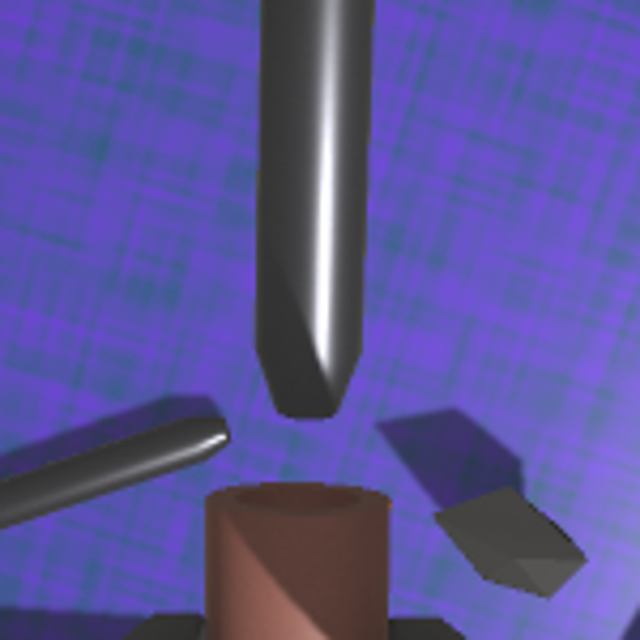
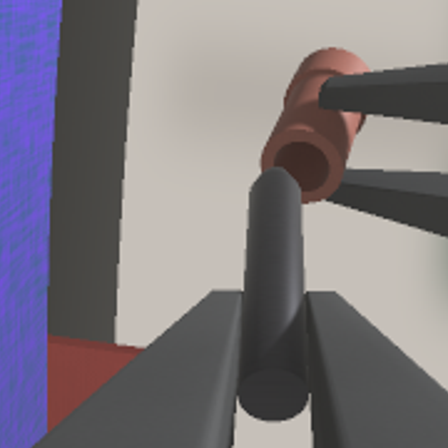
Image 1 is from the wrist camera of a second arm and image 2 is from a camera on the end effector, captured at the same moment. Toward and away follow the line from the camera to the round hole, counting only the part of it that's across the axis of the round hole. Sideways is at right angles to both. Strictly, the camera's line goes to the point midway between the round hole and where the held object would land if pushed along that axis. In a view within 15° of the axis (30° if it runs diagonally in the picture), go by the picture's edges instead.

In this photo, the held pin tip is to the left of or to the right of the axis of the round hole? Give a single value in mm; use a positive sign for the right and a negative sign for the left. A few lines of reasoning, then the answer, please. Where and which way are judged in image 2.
Tip at [275, 180], round hole at [301, 167]
Gap along the axis ≈ 9.1 mm
Pushed straight in, it lands at [283, 162]
Its miss has a component of 18.4 px to the left
Scale that way ≈ 4.15 px/mm
Offset = 18.4 / 4.15 = 4.4 mm
Answer: -4.4
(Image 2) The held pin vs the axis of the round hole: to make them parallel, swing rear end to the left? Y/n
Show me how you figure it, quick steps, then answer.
Tip at [275, 180]
50 mm back along its center line: [274, 309]
If it were straight, that would be at [220, 307]
The difference has a component of 50.4 px to the right
At about 5.37 px/mm, that's 50.4 / 5.37 = 9.4 mm
Its rear end leans asin(9.4 / 50) = 11° that way, so its tip points to the left
Answer: Yes
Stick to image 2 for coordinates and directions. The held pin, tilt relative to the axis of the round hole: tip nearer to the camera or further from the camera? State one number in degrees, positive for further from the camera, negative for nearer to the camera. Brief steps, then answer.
Tip at [275, 180]
50 mm back along its center line: [274, 309]
If it were straight, that would be at [220, 307]
The difference has a component of 15.2 px nearer to the camera
At about 4.14 px/mm, that's 15.2 / 4.14 = 3.7 mm
Its rear end leans asin(3.7 / 50) = 4° that way, so its tip points further from the camera
Answer: +4
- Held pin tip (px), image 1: [306, 409]
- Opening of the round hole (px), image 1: [298, 497]
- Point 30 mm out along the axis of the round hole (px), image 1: [302, 221]
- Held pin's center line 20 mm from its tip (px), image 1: [311, 233]
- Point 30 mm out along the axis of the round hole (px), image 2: [275, 232]
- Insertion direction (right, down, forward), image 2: [0.18, -0.56, 0.81]
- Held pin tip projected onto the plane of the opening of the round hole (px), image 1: [305, 490]
